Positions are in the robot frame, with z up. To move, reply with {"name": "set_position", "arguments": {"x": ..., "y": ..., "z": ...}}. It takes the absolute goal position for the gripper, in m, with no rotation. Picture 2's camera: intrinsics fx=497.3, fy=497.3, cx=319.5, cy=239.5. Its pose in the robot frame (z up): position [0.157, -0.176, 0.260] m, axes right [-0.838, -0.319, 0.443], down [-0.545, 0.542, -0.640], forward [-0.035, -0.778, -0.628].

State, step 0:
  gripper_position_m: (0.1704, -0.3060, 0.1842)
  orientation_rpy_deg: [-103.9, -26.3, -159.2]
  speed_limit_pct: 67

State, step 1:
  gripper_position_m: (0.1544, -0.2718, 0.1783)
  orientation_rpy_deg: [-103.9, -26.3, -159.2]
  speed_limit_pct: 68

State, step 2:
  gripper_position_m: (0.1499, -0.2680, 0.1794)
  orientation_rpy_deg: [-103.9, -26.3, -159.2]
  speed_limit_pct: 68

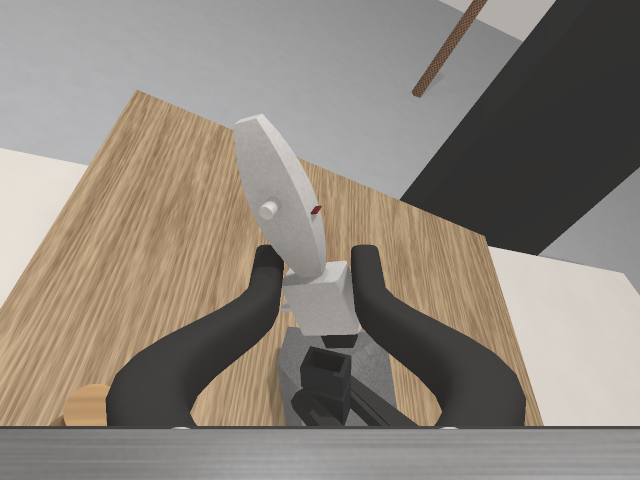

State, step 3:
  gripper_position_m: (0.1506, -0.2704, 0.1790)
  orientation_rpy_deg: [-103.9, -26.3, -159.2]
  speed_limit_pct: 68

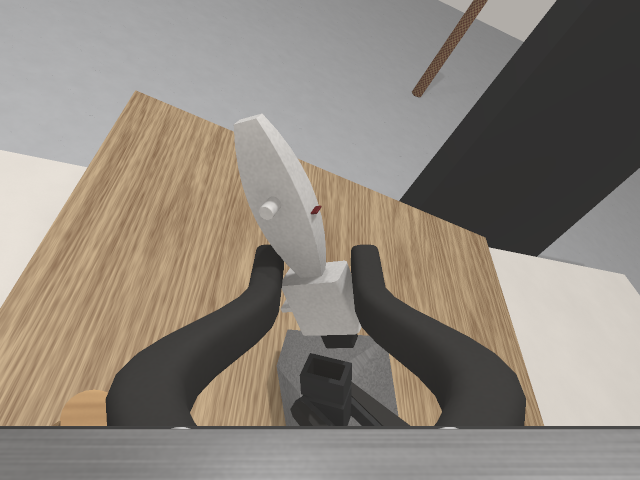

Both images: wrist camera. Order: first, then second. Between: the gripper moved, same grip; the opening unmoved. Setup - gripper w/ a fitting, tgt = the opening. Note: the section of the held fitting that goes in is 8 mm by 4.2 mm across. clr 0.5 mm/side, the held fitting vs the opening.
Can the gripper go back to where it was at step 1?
{"name": "set_position", "arguments": {"x": 0.1544, "y": -0.2718, "z": 0.1783}}
